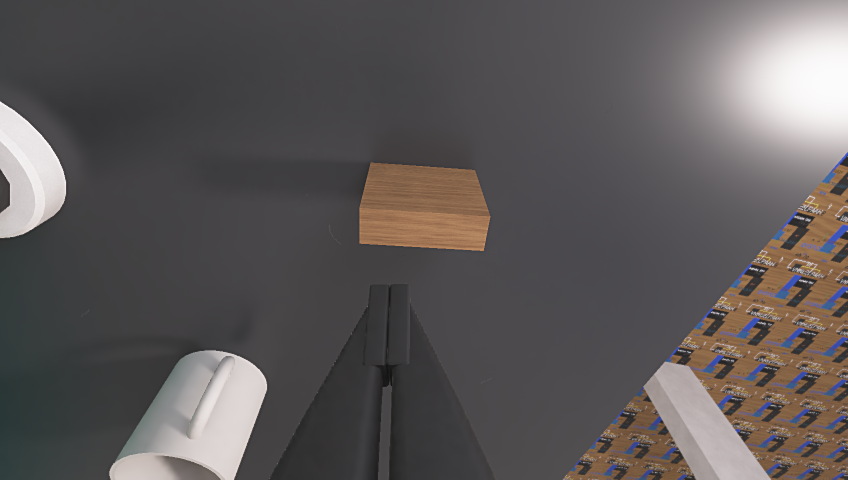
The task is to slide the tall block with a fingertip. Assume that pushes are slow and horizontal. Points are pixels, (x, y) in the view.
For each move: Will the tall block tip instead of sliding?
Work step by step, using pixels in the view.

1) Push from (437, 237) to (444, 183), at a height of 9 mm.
Center of mass: (422, 203)
The push is 9 mm up, and the edge of the base is 12 mm past the center of mass.
Tipping takes table friction over about 1.3, and most tables have less.
Answer: No.
